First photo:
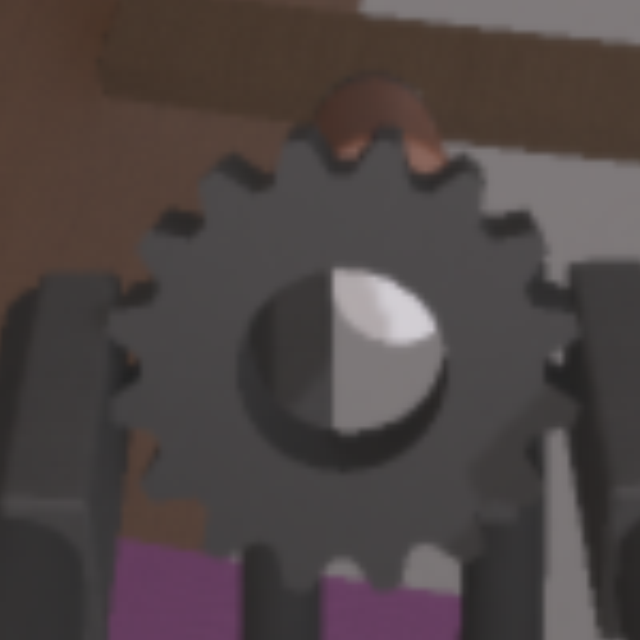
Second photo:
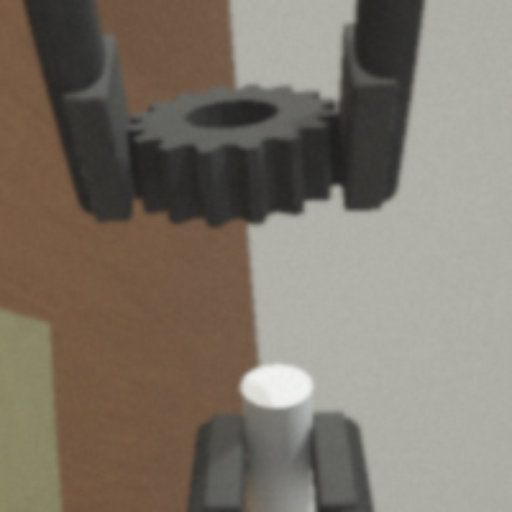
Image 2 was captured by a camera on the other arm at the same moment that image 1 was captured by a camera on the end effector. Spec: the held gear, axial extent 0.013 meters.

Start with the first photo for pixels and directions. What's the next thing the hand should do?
Tilt the held gear's tail end 2.3° to the right, pivoting on its leading end. Shift the held gear 5.3 mm to the right and 2.4 mm toward the bottom of the picture. Then slide it straight on.
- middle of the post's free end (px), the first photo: [397, 278]
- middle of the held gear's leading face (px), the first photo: [347, 338]
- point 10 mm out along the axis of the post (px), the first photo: [400, 296]
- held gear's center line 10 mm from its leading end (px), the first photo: [343, 364]
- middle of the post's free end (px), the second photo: [276, 385]
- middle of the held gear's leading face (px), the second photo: [238, 182]
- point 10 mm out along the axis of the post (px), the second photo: [275, 343]
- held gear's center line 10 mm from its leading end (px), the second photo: [233, 128]
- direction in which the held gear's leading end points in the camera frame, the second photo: [0.07, 0.92, 0.39]
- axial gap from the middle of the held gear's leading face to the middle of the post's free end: 41.7 mm
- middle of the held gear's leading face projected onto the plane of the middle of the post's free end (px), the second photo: [249, 379]
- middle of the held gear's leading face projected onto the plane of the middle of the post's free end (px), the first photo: [345, 255]
